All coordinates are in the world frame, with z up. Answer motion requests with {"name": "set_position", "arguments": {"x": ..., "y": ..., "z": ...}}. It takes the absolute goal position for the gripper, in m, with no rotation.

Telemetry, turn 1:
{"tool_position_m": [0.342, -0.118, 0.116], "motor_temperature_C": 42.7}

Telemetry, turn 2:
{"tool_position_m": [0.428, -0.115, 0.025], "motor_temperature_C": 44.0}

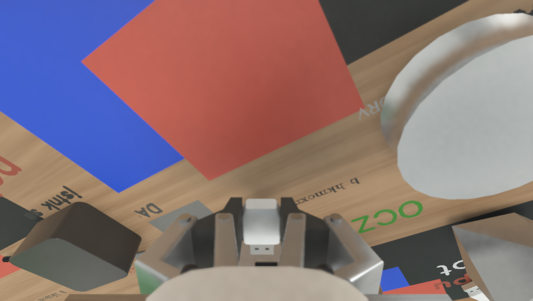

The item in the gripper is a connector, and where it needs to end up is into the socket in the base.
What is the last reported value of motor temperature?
44.0 C

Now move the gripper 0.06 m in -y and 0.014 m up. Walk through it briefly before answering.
Now at [0.428, -0.115, 0.025]
Move by [0.000, -0.060, 0.014]
x: 0.428 + 0.000 = 0.428
y: -0.115 - 0.060 = -0.175
z: 0.025 + 0.014 = 0.039
Answer: {"name": "set_position", "arguments": {"x": 0.428, "y": -0.175, "z": 0.039}}

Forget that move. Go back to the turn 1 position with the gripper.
{"name": "set_position", "arguments": {"x": 0.342, "y": -0.118, "z": 0.116}}
